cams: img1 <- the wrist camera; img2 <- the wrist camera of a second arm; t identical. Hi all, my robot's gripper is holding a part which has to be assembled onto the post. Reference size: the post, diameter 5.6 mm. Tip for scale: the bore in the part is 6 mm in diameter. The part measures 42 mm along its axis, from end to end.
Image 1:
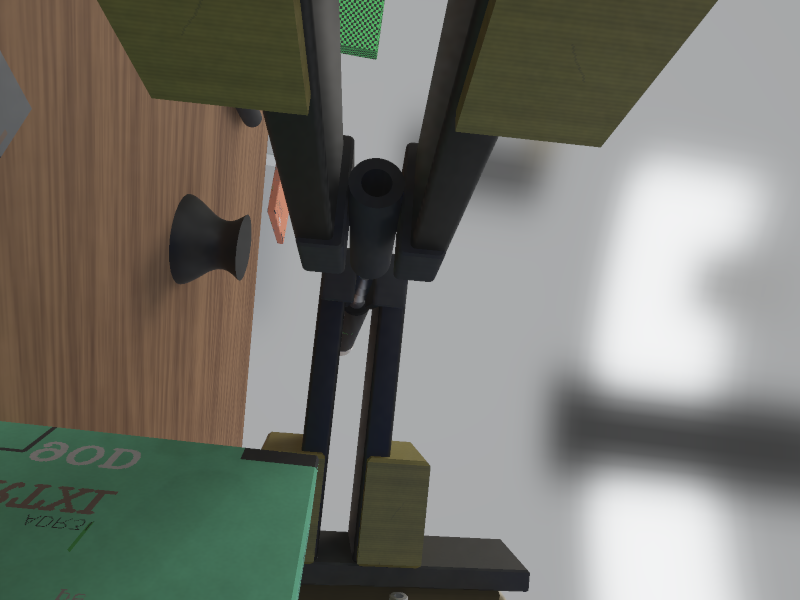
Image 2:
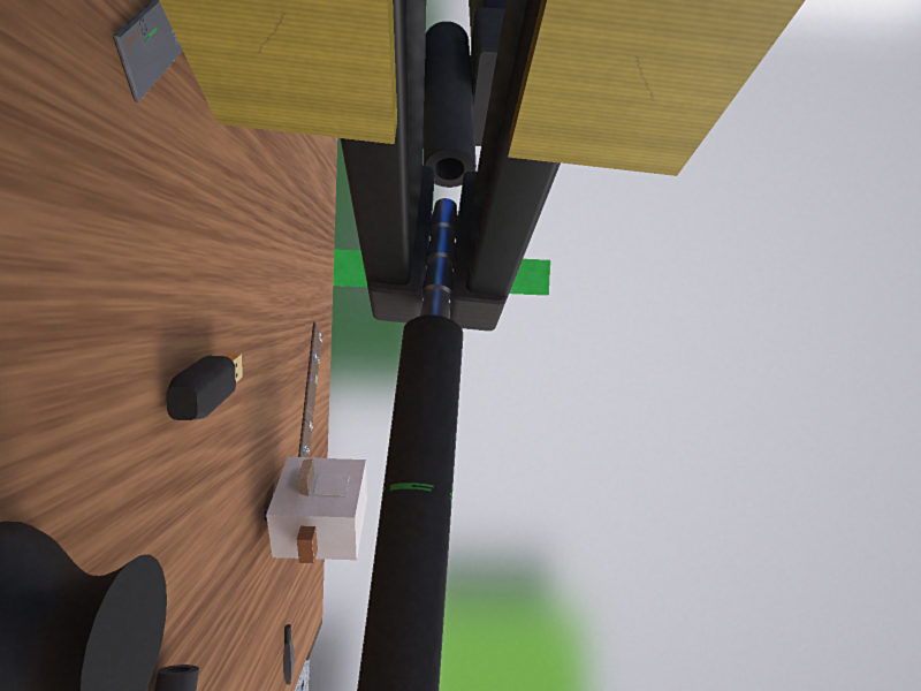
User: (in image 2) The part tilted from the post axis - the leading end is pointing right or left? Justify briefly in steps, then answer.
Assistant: Leading end at (449, 169)
30 mm back along its center line: (447, 74)
If it were straight, that would be at (458, 75)
The difference has a component of 11.8 px left
At about 4.39 px/mm, that's 11.8 / 4.39 = 2.7 mm
Its rear end leans asin(2.7 / 30) = 5° that way, so its leading end points right
Final answer: right

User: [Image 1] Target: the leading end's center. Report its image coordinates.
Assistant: (370, 260)

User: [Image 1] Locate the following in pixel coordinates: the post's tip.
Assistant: (365, 273)

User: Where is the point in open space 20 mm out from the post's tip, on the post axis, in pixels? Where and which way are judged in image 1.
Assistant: (374, 246)

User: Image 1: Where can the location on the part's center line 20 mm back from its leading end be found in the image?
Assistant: (372, 229)

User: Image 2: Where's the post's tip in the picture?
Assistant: (445, 206)

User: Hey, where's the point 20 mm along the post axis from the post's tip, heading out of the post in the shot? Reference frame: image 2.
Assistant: (452, 136)

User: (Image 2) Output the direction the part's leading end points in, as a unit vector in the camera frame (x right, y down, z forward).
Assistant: [0.03, 0.86, -0.50]

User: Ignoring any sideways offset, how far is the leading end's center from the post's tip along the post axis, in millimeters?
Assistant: 10.1 mm

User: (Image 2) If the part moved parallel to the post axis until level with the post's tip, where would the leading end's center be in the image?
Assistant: (446, 206)

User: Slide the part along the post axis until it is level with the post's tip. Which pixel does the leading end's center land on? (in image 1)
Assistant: (366, 273)

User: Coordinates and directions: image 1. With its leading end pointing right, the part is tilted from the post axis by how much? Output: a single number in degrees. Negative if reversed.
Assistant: 5
